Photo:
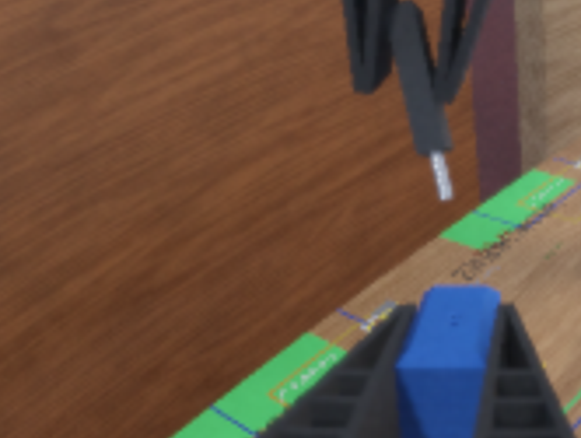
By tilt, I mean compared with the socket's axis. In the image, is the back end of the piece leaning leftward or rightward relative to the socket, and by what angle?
Leftward, 11°
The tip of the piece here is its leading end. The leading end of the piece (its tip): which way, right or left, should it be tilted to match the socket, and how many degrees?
Left, 11°
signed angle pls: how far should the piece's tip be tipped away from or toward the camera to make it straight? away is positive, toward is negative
+15°
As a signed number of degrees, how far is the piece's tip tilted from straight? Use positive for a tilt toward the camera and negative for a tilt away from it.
+15°
